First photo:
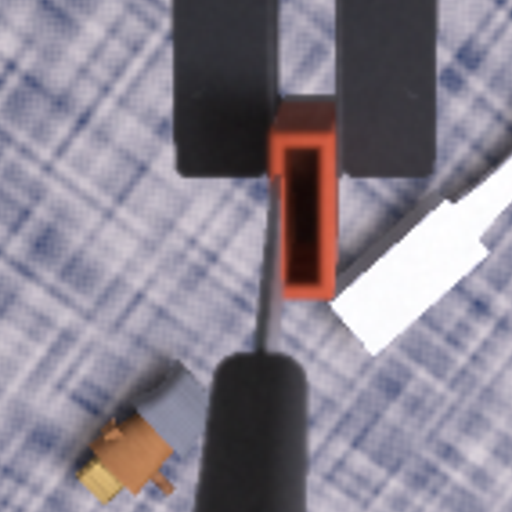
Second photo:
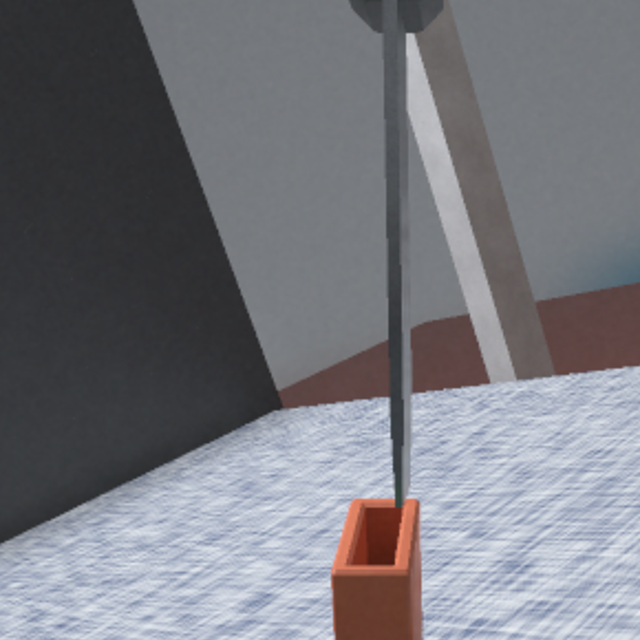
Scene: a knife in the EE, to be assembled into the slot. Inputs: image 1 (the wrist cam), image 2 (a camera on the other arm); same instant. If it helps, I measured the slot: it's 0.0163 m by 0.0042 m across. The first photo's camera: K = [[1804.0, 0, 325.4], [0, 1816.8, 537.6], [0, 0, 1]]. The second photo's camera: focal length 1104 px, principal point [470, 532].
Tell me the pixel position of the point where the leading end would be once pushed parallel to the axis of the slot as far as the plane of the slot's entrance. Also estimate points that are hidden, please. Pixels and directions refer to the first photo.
[279, 217]
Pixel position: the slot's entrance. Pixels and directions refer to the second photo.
[378, 531]
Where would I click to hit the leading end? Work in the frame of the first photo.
[278, 223]
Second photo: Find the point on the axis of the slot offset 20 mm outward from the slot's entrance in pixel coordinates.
[372, 337]
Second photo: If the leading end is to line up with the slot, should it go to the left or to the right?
Left
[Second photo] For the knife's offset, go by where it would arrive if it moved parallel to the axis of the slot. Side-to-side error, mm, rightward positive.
2.6 mm
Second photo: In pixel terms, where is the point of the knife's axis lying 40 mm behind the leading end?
[396, 80]
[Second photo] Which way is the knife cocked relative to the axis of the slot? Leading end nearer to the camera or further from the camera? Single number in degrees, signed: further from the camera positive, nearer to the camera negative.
-12
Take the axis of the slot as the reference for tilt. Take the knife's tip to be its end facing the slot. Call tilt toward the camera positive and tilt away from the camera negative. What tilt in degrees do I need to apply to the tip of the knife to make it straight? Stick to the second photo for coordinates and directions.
-12°
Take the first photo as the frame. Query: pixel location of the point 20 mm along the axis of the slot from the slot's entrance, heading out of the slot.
[295, 251]
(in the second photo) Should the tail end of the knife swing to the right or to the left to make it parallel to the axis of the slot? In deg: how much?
Left, 1°
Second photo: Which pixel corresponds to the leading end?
[403, 498]
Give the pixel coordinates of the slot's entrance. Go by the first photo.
[301, 217]
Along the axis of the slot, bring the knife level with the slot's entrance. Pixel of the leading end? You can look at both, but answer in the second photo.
[403, 531]
